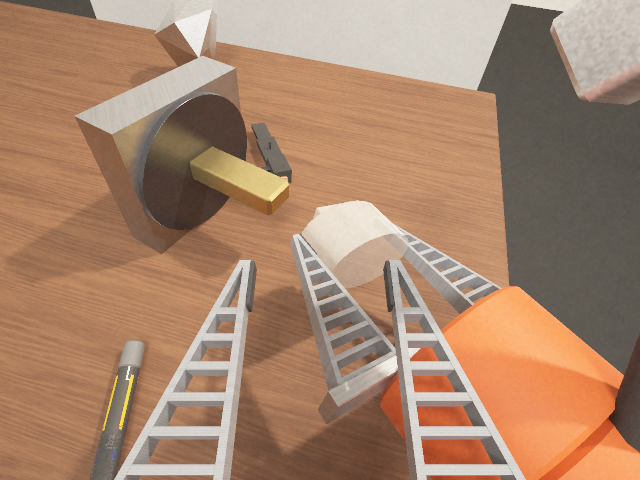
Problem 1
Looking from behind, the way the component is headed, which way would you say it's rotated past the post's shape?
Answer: Clockwise.

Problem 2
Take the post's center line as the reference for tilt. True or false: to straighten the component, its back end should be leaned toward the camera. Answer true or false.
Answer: false

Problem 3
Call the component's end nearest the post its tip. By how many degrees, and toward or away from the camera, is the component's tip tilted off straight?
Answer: 19 degrees, away from the camera.

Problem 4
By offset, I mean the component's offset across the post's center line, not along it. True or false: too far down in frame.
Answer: False

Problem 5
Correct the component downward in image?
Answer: Yes

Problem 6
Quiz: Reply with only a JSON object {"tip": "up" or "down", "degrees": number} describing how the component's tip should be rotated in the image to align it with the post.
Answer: {"tip": "down", "degrees": 18}

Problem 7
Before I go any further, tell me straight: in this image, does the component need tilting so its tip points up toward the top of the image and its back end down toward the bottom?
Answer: No

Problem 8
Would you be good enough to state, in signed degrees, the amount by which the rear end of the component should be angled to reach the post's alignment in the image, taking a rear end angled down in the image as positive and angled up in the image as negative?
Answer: -18°

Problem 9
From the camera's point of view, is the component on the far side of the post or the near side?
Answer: The near side

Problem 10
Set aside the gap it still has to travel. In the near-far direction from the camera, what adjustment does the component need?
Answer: Move it farther from the camera.
